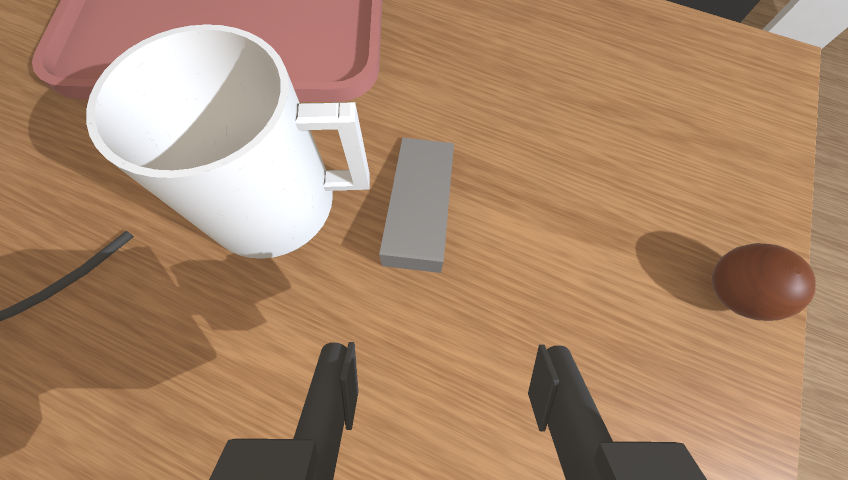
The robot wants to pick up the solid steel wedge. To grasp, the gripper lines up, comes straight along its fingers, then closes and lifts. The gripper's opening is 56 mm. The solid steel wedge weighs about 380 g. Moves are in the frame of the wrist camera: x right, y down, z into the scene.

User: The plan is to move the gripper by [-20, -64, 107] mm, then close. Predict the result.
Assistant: The fingers miss it, and close on air.

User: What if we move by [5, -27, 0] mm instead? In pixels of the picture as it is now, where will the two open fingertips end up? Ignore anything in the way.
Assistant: [372, 281] and [547, 284]

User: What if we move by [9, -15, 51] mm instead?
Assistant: [397, 295] and [520, 296]
